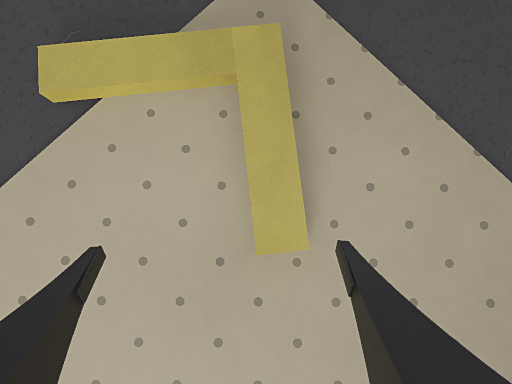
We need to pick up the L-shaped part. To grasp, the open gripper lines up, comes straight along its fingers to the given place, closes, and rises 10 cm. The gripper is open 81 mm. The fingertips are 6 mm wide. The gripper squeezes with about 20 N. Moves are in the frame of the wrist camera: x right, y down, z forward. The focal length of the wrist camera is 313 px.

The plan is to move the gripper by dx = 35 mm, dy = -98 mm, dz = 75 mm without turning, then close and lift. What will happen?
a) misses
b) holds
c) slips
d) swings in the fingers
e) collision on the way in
e

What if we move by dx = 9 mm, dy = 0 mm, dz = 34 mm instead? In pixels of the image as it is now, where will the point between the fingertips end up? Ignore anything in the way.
[249, 234]
